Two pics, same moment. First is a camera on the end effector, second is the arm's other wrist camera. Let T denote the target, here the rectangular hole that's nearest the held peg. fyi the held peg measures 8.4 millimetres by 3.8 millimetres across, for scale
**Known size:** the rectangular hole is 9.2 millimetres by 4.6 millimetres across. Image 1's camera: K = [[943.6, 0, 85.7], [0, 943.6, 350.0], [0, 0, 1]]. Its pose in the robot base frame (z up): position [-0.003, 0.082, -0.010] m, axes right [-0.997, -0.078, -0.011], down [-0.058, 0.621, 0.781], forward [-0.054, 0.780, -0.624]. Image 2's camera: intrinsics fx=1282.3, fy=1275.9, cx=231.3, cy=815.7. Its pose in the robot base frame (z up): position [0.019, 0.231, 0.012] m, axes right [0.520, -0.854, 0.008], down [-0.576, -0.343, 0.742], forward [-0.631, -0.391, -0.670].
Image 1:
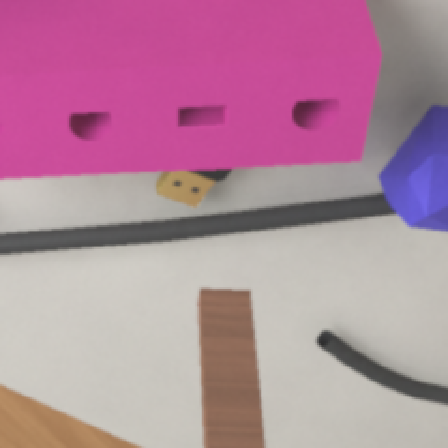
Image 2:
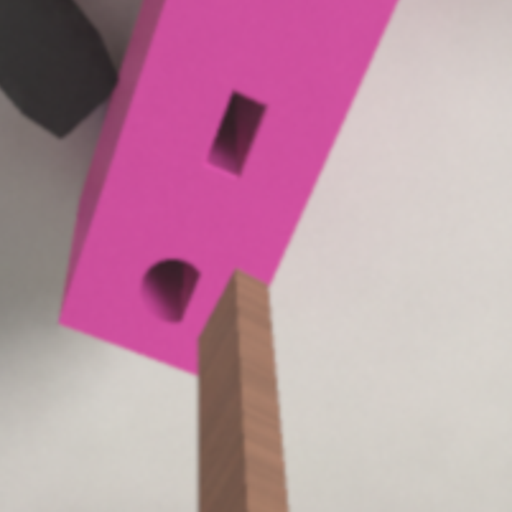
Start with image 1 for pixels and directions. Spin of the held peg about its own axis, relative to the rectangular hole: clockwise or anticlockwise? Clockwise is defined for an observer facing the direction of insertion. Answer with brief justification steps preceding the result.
Across its tip, its midline runs from (198, 295) to (248, 297)
Matched to the rectangular hole, that would run from (198, 297) to (249, 296)
So it's rolled about 5° clockwise
So: clockwise

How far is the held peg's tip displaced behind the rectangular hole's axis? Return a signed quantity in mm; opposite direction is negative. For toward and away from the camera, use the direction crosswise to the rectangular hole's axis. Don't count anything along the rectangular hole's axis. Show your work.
Image 1: tip at (223, 296), rectangular hole at (202, 117)
Image 2: tip at (232, 312), rectangular hole at (234, 135)
Let g be the gap along the axis, d the offset away from image 1's camera, and s the offset to the right in image 1
s ≈ 0.4 mm
In image 1 it looks 29.2 mm out along the axis: 0.61 g + 0.79 d = 29.2
In image 2 it looks -0.7 mm across the axis (right is positive): -0.95 d - 0.31 s = -0.7
Solving: g = 47.1 mm, d = 0.6 mm
So: +0.6

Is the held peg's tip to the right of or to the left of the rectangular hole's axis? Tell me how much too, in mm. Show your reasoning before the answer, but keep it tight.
Tip at (223, 296), rectangular hole at (202, 117)
Gap along the axis ≈ 46.8 mm
Pushed straight in, it lands at (204, 119)
Its miss has a component of 2.0 px to the right
Scale that way ≈ 5.14 px/mm
Offset = 2.0 / 5.14 = 0.4 mm
So: right, 0.4 mm
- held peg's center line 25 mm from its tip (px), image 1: (232, 421)
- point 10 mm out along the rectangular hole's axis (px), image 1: (206, 150)
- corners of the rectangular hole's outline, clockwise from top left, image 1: (179, 108), (226, 106), (225, 125), (179, 127)
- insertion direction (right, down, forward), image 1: [0.01, -0.78, 0.62]
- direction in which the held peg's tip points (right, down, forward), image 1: [0.04, -0.78, 0.62]
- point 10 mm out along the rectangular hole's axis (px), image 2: (235, 166)
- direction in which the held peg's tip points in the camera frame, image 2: [-0.02, -0.73, 0.69]
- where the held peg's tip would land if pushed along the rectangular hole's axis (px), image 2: (229, 137)

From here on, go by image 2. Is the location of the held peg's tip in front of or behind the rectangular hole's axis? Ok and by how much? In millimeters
behind, 0.2 mm
